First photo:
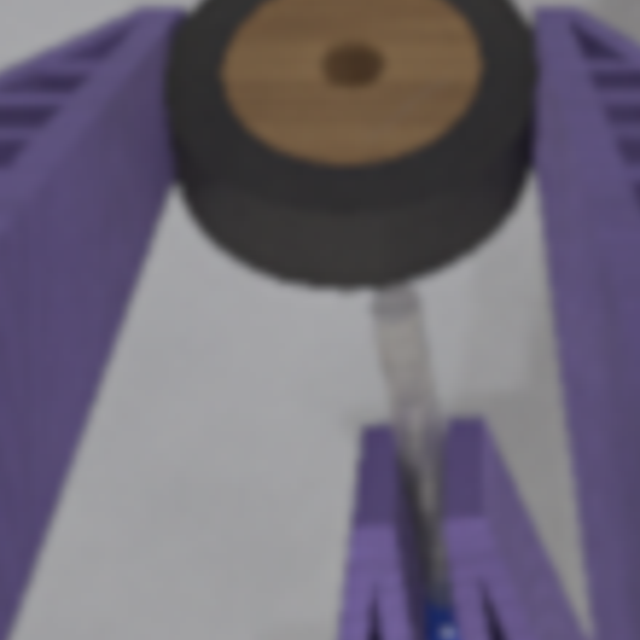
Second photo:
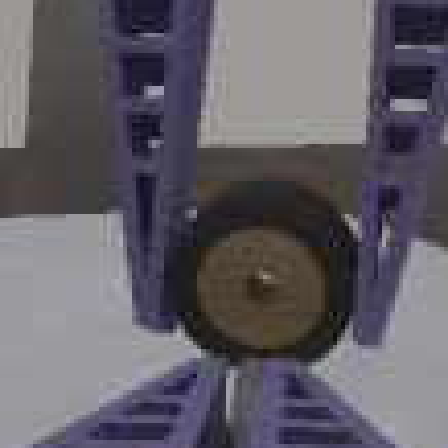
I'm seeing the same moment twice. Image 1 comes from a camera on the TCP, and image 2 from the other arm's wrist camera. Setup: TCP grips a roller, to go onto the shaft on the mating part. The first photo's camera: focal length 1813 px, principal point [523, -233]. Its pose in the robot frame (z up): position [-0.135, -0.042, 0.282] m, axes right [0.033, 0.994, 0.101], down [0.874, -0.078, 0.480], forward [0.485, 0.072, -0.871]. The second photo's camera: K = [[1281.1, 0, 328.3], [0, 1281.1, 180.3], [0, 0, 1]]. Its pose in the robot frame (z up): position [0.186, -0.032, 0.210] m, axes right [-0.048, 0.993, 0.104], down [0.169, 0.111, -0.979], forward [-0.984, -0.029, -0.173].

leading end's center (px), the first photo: [356, 147]
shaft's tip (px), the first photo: [395, 303]
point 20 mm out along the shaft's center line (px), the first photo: [368, 159]
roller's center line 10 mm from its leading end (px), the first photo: [353, 71]
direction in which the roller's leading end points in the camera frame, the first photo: [-0.03, 0.80, 0.60]
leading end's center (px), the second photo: [260, 289]
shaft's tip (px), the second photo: [253, 373]
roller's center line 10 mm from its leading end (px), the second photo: [269, 268]
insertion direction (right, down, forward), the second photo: [0.01, 0.22, -0.97]
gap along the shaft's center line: 26.2 mm
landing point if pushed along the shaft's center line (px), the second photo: [253, 343]
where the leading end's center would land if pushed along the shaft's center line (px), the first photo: [392, 342]

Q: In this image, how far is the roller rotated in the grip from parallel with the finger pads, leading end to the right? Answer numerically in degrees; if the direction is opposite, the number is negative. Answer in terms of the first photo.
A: 0

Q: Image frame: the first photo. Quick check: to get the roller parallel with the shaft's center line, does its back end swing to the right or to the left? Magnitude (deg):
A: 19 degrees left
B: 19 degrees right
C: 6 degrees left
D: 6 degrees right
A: C

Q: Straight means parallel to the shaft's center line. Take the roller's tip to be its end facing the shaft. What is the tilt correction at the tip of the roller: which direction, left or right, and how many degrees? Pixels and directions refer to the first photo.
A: Right, 6°

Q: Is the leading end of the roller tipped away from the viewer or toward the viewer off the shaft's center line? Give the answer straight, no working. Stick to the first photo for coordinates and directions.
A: away

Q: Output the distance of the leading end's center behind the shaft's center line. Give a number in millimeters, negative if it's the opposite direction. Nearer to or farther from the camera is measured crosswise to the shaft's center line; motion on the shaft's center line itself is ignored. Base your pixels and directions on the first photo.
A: -4.7

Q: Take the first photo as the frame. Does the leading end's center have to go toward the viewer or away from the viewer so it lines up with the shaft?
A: away

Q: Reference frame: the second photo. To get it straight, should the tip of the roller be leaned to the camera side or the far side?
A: Lean it 6° to the camera side.

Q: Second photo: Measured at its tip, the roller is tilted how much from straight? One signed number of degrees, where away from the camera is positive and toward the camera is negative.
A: +6°
